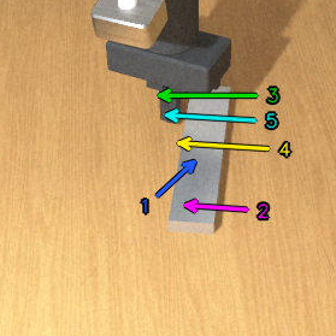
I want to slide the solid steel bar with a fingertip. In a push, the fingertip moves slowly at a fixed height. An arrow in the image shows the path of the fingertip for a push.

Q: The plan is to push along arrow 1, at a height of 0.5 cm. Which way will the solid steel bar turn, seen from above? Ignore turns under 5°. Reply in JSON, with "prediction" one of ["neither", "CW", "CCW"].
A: {"prediction": "CCW"}
